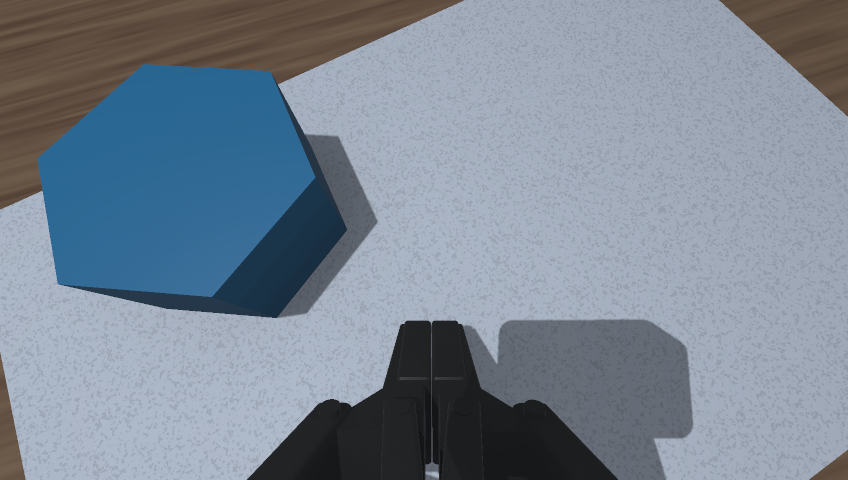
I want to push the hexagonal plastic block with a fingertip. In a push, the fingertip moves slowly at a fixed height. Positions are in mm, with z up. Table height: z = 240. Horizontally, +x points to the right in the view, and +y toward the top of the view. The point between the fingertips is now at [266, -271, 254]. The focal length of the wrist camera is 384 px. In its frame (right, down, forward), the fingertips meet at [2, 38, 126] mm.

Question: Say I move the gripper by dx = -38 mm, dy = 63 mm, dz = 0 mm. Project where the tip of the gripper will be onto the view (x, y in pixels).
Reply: [330, 184]

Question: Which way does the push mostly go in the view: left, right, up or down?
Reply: up

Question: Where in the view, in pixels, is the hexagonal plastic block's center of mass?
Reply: [214, 199]

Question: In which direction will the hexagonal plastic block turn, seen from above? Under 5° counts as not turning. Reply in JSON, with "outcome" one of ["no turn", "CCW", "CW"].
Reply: {"outcome": "CCW"}

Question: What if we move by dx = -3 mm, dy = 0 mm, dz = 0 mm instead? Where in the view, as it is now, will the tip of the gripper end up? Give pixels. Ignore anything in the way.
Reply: [421, 356]

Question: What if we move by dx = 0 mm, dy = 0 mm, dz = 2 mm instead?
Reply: [431, 356]
